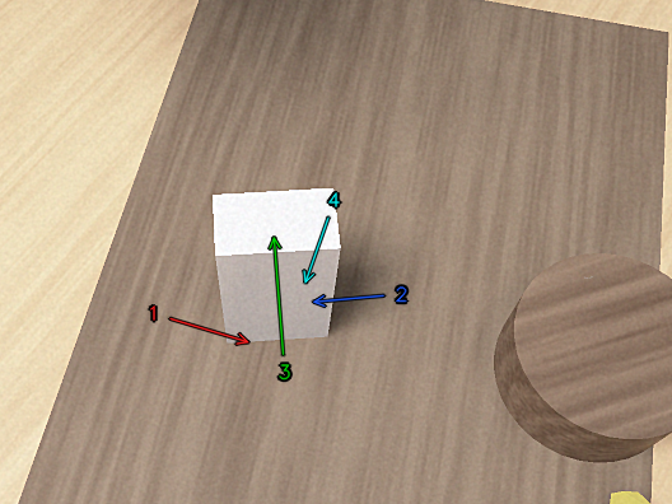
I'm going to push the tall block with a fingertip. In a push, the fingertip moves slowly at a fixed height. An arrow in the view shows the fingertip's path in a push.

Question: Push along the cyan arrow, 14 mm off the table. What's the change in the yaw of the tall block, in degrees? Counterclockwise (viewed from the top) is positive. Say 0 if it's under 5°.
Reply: -26
